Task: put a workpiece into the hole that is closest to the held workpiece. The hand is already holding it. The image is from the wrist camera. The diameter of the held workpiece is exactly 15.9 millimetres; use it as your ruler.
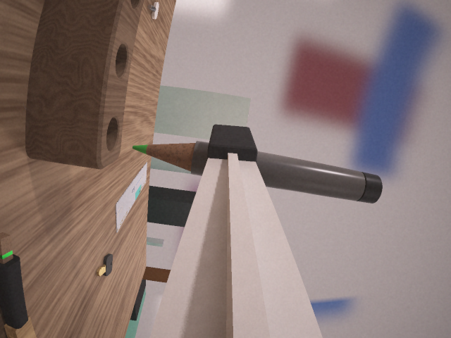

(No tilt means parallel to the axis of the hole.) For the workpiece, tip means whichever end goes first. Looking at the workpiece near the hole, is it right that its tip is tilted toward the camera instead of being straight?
No
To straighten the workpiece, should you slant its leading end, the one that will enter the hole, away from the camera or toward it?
toward
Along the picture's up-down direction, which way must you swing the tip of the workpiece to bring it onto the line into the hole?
Downward
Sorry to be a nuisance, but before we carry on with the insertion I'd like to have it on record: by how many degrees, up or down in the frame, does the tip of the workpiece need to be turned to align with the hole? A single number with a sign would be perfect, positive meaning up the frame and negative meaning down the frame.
-2°
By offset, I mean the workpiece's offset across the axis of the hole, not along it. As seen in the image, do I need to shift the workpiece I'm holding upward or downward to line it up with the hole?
upward
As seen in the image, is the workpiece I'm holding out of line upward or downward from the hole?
downward
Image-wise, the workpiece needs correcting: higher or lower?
Higher
